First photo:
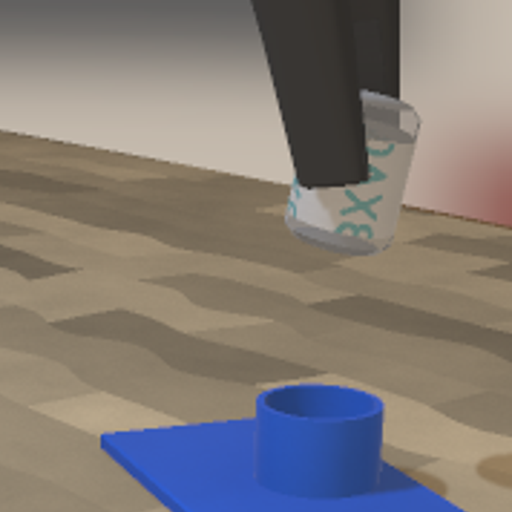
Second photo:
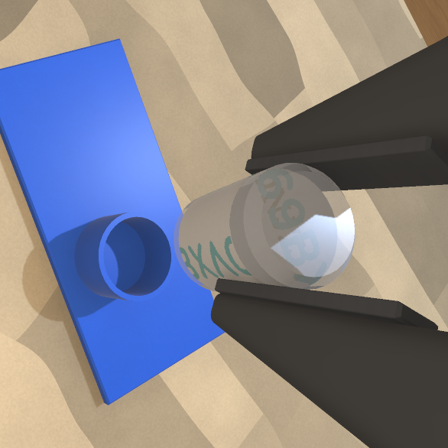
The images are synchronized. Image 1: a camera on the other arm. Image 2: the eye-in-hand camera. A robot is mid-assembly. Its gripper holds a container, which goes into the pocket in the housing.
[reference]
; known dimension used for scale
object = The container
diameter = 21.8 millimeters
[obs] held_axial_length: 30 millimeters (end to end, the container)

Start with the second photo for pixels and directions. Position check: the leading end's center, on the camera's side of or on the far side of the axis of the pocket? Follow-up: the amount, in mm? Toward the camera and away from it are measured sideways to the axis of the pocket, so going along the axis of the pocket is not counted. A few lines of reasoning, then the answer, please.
The second photo: leading end at (214, 243), pocket at (138, 256)
The first photo: leading end at (335, 241), pocket at (320, 402)
Let g be the gap along the axis, d the offset away from the second photo's camera, and s the offset downward in the second photo
s ≈ -2.7 mm
In the second photo it looks 17.0 mm out along the axis: 0.53 g + 0.85 d + 0.02 s = 17.0
In the first photo it looks 32.1 mm out along the axis: 0.96 g - 0.03 d + 0.28 s = 32.1
Solving: g = 34.2 mm, d = -1.3 mm
=> camera's side, 1.3 mm
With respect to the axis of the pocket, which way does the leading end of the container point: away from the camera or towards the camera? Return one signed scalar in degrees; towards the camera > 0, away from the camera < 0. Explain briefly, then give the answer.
If it were straight, the container would be seen about 41° from end-on
It's seen about 31° from end-on
Its back end leans 41 - 31 = 10° towards the camera, so its leading end points away from the camera
=> -10
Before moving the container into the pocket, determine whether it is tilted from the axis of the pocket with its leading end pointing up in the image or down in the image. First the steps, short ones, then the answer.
Leading end at (214, 243)
20 mm back along its center line: (271, 231)
If it were straight, that would be at (287, 239)
The difference has a component of 9.2 px up in the image
At about 5.38 px/mm, that's 9.2 / 5.38 = 1.7 mm
Its back end leans asin(1.7 / 20) = 5° that way, so its leading end points down in the image
=> down
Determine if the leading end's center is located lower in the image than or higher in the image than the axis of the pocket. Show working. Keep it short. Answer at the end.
Leading end at (214, 243), pocket at (138, 256)
Gap along the axis ≈ 34.2 mm
Pushed straight in, it lands at (134, 246)
Its miss has a component of 9.3 px up in the image
Scale that way ≈ 3.42 px/mm
Offset = 9.3 / 3.42 = 2.7 mm
=> higher
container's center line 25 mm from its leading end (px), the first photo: (363, 120)
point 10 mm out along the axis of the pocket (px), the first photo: (322, 355)
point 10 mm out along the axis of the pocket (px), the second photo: (158, 255)
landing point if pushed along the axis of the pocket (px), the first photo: (328, 405)
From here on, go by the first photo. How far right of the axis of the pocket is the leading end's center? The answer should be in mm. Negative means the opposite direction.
1.7
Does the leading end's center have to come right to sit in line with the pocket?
no
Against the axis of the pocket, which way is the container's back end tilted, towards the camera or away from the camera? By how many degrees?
towards, 4°
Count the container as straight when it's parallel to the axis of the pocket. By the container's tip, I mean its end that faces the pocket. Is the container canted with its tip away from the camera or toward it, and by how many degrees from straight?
Tip away from the camera, 4°
